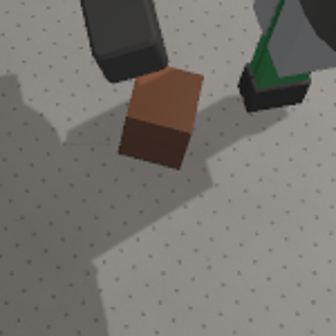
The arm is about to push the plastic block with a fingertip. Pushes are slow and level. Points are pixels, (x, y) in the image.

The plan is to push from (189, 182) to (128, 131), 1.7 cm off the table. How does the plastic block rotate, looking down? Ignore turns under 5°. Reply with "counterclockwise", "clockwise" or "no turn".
clockwise
